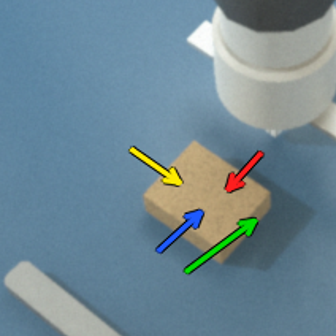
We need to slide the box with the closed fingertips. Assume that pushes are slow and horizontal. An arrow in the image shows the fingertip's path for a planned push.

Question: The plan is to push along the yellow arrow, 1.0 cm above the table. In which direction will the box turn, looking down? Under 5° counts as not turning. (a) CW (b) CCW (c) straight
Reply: c
